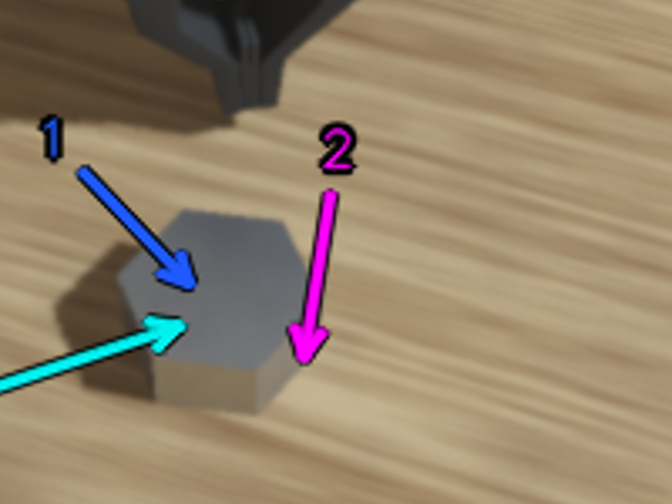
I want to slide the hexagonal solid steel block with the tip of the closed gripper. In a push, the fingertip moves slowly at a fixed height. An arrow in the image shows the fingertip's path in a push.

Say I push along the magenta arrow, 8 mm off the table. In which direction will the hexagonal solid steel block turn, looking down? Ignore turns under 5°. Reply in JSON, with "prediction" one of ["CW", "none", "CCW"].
{"prediction": "CW"}
